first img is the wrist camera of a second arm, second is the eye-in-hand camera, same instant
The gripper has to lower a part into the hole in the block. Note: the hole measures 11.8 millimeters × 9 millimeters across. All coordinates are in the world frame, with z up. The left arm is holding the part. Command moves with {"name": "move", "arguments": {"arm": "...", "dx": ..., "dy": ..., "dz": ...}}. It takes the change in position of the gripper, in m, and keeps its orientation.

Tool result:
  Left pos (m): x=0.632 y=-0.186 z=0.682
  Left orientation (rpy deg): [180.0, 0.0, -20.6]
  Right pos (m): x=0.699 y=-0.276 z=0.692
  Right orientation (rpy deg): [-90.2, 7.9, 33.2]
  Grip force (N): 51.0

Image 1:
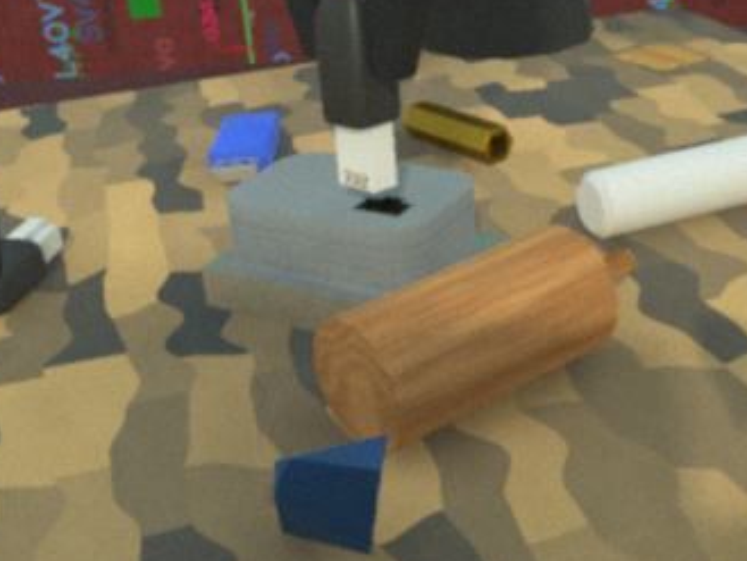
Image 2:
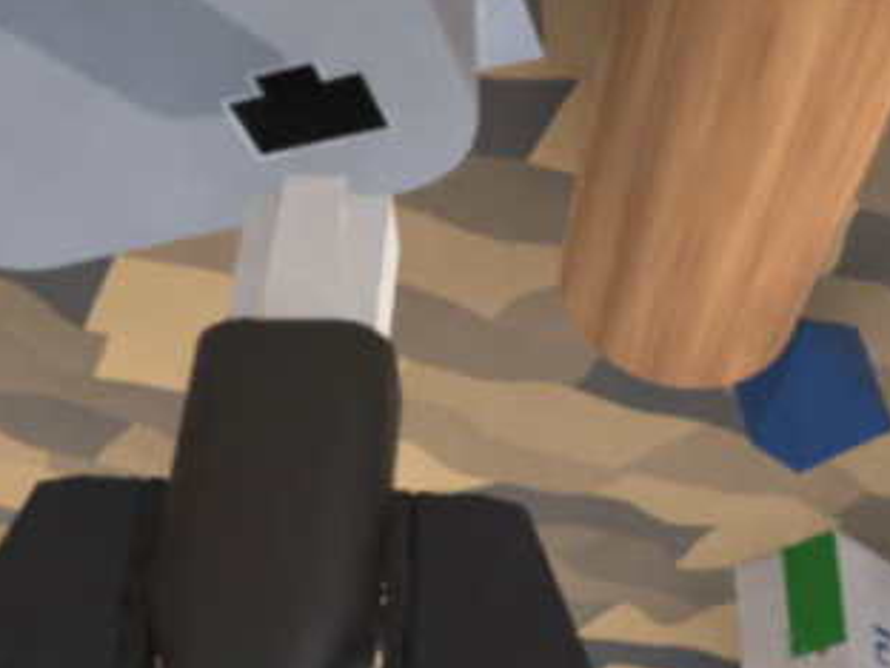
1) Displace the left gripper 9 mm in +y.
{"name": "move", "arguments": {"arm": "left", "dx": 0.000, "dy": 0.009, "dz": 0.000}}
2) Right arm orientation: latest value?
[-90.2, 7.9, 33.2]
